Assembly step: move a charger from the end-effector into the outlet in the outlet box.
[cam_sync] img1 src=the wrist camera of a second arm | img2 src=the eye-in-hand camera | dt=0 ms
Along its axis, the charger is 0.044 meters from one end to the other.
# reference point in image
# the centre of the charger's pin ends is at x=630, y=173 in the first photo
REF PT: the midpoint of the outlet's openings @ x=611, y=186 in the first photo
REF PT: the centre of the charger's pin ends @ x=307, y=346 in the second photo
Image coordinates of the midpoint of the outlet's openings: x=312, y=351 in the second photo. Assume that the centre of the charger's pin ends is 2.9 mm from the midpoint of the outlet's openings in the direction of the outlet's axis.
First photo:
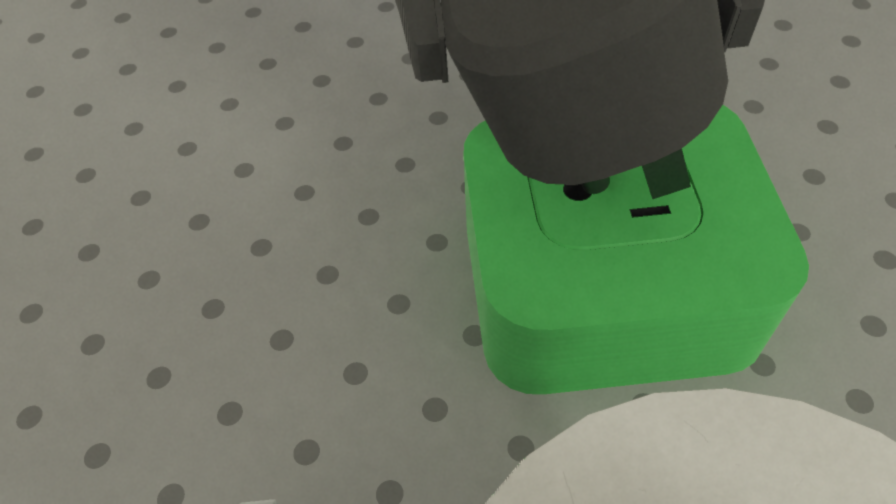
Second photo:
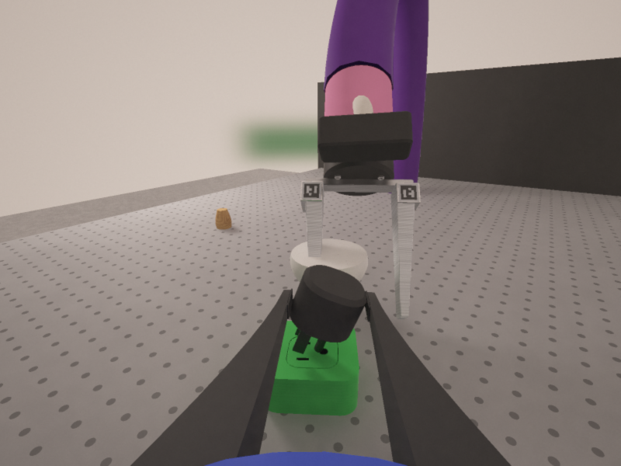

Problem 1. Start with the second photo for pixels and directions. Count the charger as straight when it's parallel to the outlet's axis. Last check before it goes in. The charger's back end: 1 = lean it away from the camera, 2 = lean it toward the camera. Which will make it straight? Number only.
1

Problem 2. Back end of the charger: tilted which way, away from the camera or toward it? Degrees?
Toward the camera, 2°

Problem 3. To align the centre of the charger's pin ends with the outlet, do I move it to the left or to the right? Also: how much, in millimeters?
right, 3 mm

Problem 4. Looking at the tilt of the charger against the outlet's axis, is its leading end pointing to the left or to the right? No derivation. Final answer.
left

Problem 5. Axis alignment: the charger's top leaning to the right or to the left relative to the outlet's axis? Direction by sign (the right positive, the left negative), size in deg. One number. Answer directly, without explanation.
20

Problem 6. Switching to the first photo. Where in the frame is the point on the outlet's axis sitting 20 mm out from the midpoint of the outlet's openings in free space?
x=629, y=98

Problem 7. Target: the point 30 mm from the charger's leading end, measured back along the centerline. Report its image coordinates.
x=586, y=43

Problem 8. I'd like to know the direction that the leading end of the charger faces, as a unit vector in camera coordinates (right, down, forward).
[0.40, 0.52, 0.76]

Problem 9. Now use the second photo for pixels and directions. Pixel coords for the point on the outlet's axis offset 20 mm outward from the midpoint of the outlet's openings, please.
x=312, y=320

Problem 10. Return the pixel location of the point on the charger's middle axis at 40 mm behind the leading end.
x=334, y=287

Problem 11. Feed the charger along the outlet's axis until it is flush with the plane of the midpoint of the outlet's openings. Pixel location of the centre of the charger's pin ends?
x=307, y=350

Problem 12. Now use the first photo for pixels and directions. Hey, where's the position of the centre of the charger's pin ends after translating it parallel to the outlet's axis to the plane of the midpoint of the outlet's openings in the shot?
x=627, y=184

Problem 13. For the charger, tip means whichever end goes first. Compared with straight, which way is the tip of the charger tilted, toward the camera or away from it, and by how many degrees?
Away from the camera, 8°

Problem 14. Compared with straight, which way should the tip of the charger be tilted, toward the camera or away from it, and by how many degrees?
Toward the camera, 8°
